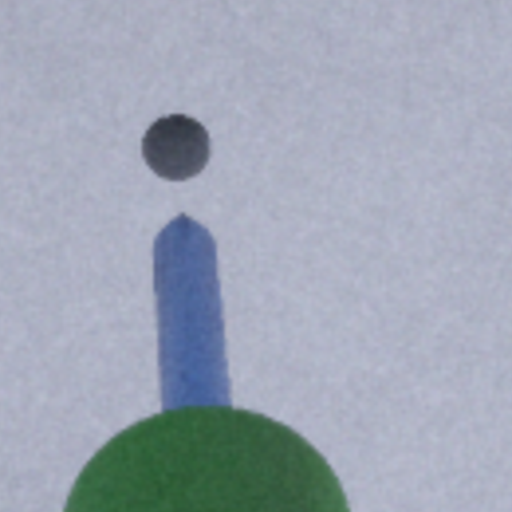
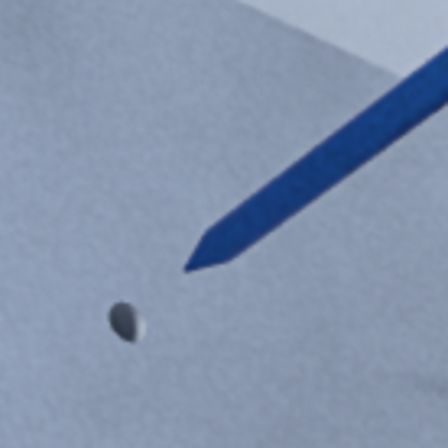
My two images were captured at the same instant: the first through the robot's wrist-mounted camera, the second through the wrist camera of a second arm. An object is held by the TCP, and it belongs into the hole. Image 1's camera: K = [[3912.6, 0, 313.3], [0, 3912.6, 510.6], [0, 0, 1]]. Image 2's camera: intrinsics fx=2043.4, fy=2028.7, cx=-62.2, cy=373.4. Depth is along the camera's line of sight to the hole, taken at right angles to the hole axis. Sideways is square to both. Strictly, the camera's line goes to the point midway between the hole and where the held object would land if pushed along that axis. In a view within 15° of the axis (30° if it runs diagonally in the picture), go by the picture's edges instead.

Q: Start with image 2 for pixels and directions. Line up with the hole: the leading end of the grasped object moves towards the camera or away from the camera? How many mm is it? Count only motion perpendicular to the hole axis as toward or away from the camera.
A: 0 mm

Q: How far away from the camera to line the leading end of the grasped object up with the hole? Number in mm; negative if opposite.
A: 0

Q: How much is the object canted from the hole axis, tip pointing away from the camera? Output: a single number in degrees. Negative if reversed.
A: 2
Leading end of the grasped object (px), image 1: (181, 217)
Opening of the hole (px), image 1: (176, 147)
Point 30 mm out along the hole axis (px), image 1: (173, 379)
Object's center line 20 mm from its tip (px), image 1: (194, 376)
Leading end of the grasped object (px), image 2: (185, 270)
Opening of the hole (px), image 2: (127, 322)
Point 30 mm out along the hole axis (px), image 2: (382, 135)
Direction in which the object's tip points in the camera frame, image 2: [-0.47, 0.38, 0.80]
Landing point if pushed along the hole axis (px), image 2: (121, 317)
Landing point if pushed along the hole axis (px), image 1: (182, 158)

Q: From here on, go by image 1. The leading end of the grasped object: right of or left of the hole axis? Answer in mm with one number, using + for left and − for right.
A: 0
